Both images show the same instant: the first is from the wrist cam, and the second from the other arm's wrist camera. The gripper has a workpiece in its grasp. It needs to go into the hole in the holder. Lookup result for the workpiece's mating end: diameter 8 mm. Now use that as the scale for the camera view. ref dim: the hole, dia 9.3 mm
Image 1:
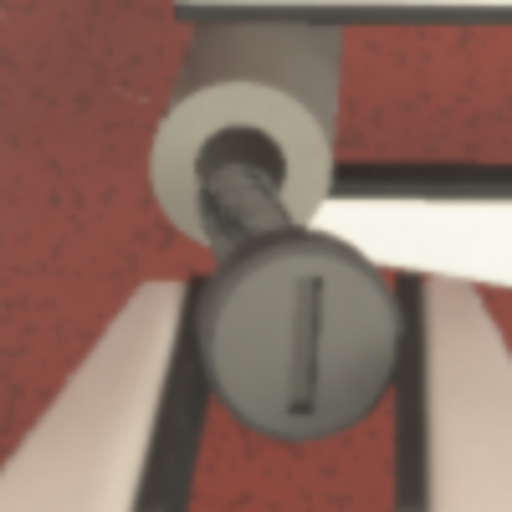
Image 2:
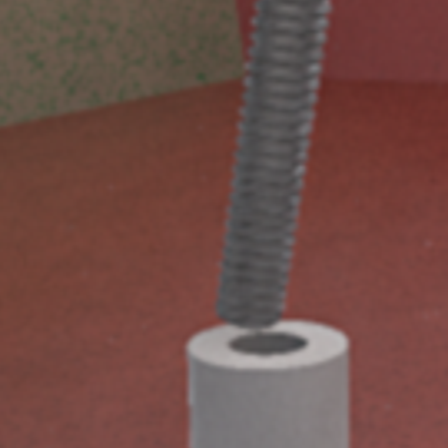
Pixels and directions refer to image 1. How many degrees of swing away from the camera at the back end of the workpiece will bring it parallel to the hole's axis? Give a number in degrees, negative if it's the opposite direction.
11
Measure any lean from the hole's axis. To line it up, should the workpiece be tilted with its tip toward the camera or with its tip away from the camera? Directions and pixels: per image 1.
Tilt it 11° with its tip toward the camera.
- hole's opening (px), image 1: (241, 168)
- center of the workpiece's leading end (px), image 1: (235, 200)
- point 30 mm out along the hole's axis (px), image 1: (216, 284)
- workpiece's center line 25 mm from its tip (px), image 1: (261, 254)
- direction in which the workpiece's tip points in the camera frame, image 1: [-0.17, -0.08, 0.98]
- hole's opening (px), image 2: (268, 343)
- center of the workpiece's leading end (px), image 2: (248, 315)
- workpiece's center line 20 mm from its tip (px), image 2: (271, 150)
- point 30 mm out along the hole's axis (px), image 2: (262, 80)
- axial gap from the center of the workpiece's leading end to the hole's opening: 3.3 mm
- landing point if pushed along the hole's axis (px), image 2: (249, 342)
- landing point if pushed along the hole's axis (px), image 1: (238, 188)
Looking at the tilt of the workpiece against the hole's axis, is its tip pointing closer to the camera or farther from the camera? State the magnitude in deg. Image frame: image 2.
10° farther
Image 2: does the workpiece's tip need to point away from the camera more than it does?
no
